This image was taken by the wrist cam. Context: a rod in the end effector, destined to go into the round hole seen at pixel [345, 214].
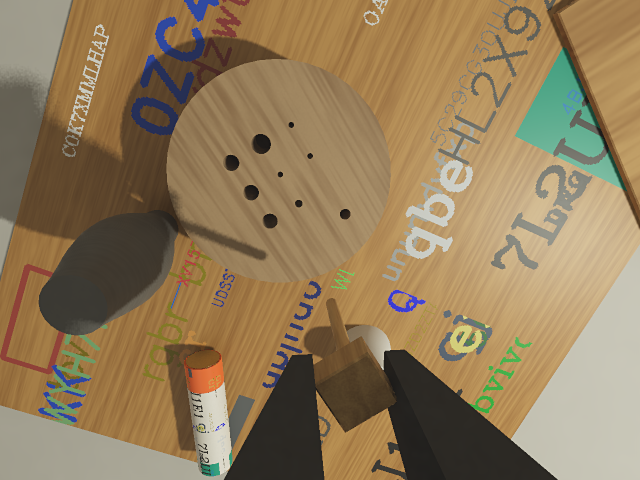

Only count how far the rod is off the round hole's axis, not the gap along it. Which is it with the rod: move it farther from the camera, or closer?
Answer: Move it closer to the camera, 22.7 mm.
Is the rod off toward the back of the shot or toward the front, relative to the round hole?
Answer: Toward the back
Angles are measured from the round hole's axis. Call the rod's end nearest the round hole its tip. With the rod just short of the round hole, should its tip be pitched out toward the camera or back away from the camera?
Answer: Out toward the camera
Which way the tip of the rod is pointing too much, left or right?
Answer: It points too much to the left.
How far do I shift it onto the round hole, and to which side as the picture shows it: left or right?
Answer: 15.7 mm to the right
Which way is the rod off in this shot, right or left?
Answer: It's off to the left.
